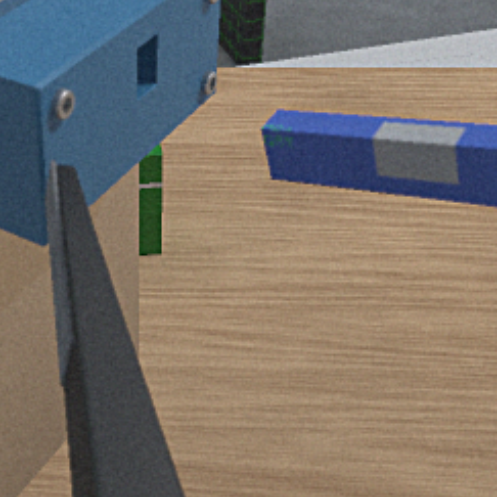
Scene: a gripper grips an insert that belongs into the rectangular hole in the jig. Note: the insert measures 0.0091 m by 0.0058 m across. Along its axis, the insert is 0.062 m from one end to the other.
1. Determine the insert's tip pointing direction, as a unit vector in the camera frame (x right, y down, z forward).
[-0.74, -0.09, 0.67]
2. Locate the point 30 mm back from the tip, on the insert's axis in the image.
[482, 164]
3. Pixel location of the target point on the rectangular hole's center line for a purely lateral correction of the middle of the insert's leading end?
[312, 111]
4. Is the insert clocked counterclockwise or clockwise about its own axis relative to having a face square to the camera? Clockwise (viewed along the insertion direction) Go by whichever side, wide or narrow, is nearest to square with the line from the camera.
Counterclockwise
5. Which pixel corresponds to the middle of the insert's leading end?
[274, 144]
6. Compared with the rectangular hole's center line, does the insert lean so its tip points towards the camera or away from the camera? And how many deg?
Away, 8.8°
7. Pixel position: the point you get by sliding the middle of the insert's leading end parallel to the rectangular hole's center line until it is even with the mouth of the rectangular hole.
[103, 94]
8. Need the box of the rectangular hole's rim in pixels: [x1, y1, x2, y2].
[137, 34, 157, 100]
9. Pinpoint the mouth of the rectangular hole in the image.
[147, 67]
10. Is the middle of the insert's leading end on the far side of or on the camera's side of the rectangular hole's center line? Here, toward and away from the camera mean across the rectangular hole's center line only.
Camera's side
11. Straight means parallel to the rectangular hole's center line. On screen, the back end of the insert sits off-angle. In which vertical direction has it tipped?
Up
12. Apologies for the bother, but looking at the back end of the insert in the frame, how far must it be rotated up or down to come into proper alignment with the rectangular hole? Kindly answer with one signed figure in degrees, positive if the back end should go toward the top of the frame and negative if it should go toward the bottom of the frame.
-10.1°
